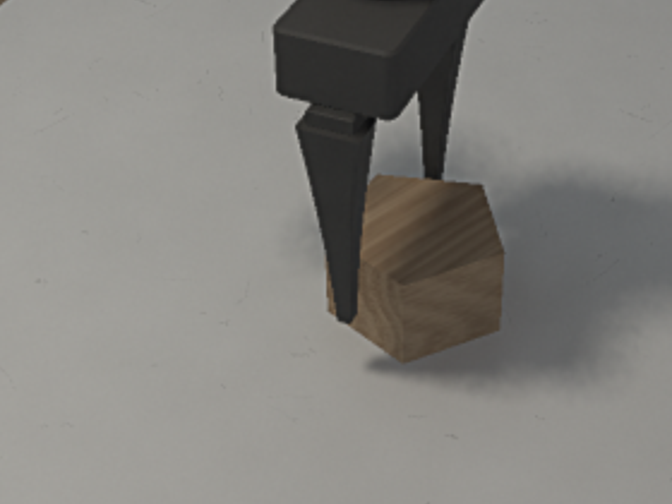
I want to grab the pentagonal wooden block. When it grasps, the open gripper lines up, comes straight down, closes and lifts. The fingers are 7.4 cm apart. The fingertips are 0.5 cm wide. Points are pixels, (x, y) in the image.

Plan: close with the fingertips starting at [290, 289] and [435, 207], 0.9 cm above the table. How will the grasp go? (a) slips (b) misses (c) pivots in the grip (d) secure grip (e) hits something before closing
a
